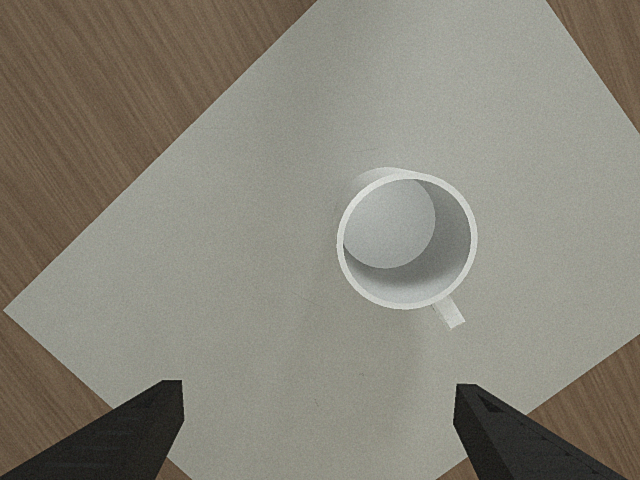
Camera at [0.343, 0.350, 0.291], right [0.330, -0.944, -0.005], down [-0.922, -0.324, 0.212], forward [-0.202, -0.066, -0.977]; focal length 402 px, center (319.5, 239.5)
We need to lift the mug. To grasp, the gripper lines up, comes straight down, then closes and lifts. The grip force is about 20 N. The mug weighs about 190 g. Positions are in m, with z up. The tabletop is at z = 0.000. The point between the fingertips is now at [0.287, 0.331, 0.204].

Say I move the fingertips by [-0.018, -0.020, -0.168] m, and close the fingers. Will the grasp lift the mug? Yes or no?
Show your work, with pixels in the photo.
Open fingertips: [290, 279] and [389, 280]
Their height above the table: 0.036 m
Way in: a finger hits the mug at [409, 302].
Answer: No

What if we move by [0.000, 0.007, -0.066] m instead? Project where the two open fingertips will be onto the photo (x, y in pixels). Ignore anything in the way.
[222, 296] and [386, 298]

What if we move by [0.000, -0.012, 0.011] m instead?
[219, 446] and [521, 450]
